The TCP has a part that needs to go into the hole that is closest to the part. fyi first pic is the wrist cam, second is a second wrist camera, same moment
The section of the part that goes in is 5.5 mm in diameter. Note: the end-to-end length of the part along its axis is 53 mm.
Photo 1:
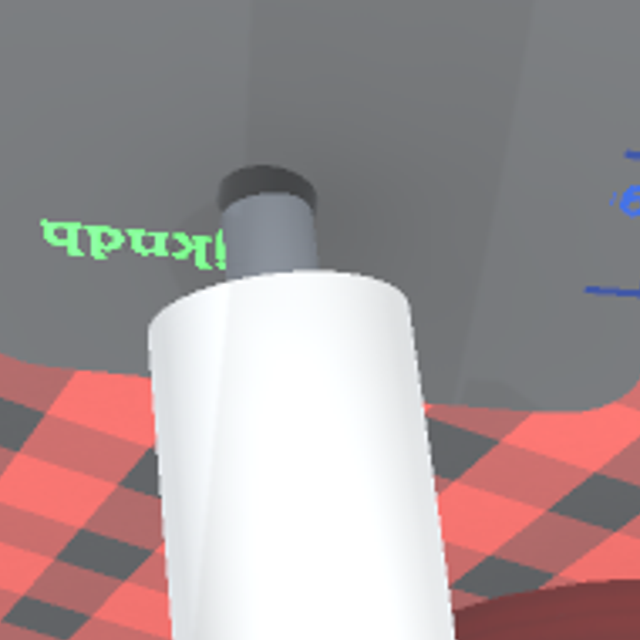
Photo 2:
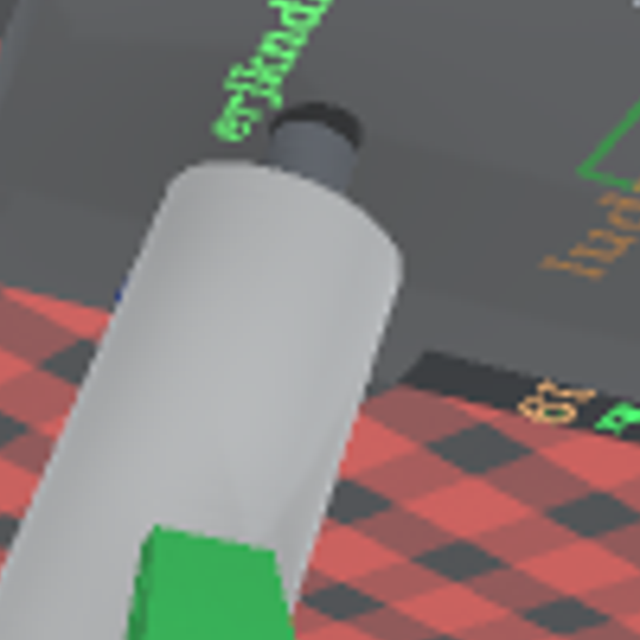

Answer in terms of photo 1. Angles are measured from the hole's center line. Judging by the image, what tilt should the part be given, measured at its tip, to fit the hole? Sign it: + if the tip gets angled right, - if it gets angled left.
12°
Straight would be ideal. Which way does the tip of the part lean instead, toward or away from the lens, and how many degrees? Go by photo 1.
Toward the lens, 15°
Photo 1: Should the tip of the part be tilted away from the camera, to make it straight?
Yes
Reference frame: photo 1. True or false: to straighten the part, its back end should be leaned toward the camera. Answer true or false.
true
